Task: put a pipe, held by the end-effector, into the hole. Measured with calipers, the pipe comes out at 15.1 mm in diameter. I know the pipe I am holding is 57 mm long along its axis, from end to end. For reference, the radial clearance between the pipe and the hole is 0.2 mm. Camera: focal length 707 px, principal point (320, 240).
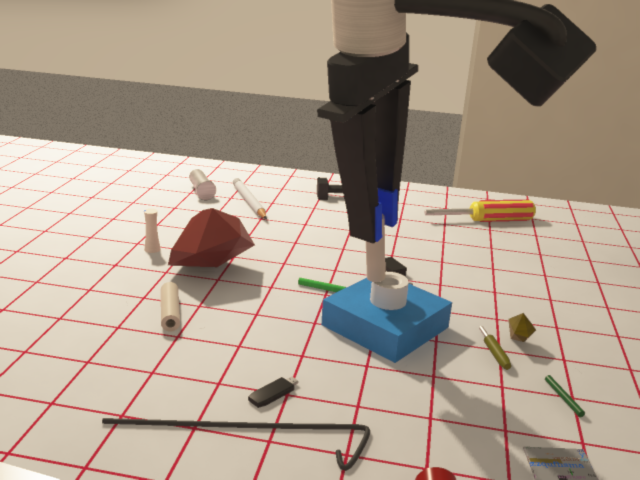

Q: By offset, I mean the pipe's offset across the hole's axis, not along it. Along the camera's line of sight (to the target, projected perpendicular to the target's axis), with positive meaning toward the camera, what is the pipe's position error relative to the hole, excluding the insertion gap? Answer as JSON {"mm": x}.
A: {"mm": 6.3}

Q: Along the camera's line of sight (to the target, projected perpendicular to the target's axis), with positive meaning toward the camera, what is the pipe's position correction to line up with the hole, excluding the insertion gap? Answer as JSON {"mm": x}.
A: {"mm": -6.3}

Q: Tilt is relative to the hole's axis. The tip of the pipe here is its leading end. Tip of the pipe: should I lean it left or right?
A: Left.

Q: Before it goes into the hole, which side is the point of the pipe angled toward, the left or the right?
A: It's angled toward the right.

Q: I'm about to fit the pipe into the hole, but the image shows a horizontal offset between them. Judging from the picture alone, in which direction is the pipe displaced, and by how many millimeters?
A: Left, 11.8 mm.

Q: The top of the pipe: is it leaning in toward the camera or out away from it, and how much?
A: In toward the camera, 10 degrees
